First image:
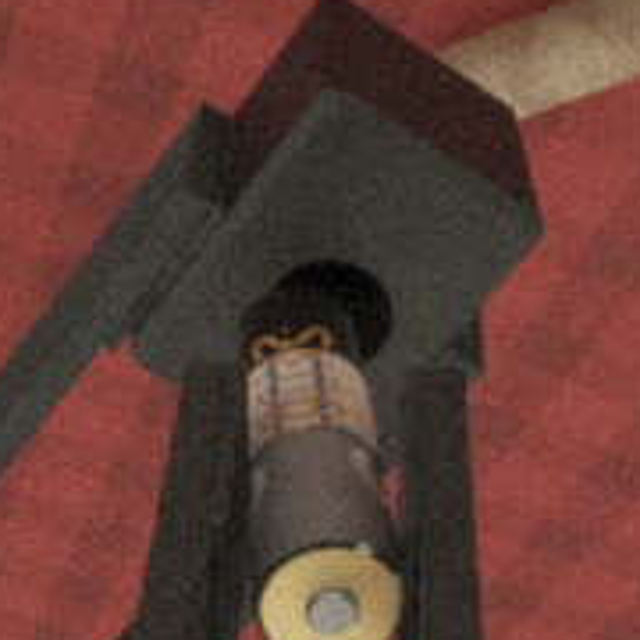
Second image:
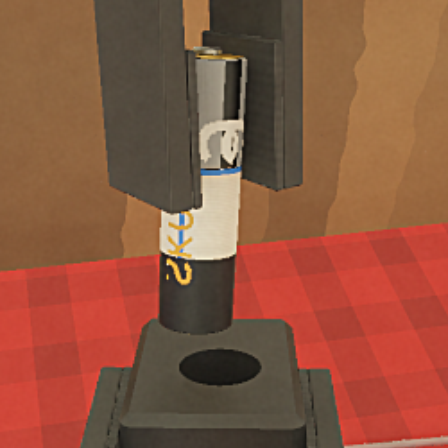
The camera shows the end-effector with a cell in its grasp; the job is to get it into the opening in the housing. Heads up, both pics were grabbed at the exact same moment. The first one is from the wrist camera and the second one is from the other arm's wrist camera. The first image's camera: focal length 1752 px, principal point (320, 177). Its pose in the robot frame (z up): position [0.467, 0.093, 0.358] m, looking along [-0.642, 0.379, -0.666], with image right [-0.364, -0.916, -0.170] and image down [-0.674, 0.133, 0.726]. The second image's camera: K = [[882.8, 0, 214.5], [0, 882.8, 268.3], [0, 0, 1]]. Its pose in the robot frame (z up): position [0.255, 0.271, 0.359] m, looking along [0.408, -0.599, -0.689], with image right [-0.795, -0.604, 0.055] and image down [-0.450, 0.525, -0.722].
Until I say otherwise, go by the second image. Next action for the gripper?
Tilt the cell's tail end 3° left and 4° towards the camera, pivoting on its tip. Shift the cell 4.8 mm right. Then push it straight in.
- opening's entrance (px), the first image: (328, 317)
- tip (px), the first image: (294, 339)
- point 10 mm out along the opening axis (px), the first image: (328, 360)
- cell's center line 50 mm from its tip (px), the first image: (331, 607)
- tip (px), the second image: (195, 322)
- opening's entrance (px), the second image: (220, 366)
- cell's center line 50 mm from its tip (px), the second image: (206, 55)
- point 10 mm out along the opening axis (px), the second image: (220, 319)
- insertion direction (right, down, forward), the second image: [0.00, 0.94, 0.34]
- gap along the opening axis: 9.5 mm
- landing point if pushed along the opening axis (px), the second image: (195, 366)
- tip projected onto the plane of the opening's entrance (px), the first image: (295, 299)
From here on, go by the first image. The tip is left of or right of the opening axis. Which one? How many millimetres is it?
left, 4.1 mm
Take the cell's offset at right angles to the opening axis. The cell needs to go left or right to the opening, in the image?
Right
